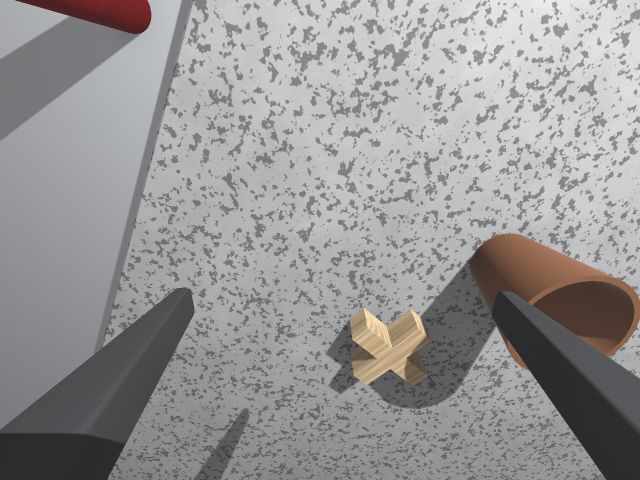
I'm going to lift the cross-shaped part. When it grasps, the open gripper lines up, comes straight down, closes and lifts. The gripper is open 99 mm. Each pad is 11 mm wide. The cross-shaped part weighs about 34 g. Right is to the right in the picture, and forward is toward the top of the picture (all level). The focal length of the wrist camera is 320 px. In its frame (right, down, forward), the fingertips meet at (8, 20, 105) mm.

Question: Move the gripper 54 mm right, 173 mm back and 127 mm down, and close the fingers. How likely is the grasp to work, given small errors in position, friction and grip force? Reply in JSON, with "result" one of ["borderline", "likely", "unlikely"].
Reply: {"result": "unlikely"}

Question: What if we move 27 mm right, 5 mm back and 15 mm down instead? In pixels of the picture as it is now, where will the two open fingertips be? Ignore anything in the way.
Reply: (281, 285) and (543, 288)

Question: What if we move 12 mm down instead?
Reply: (204, 280) and (478, 283)
